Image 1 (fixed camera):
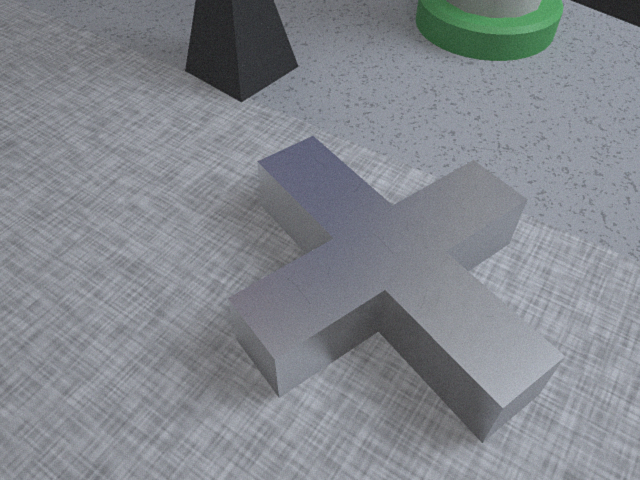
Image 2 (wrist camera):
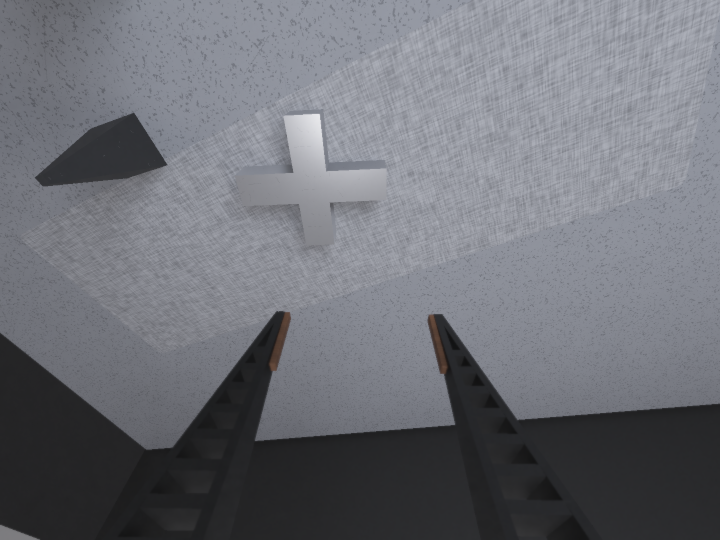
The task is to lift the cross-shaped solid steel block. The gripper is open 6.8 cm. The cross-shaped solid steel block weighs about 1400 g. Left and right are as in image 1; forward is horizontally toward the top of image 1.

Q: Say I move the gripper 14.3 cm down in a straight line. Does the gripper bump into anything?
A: No.
